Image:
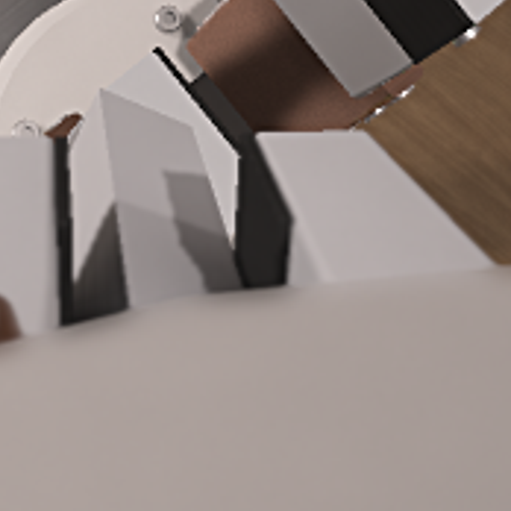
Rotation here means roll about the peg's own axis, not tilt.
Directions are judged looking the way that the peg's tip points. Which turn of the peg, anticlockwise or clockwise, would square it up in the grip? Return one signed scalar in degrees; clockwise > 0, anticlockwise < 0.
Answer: -24
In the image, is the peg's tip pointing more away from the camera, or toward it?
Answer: Away
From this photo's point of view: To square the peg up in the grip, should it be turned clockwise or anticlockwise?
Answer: Anticlockwise
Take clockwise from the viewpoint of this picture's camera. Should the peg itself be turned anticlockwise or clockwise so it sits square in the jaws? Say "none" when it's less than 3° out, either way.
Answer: Anticlockwise
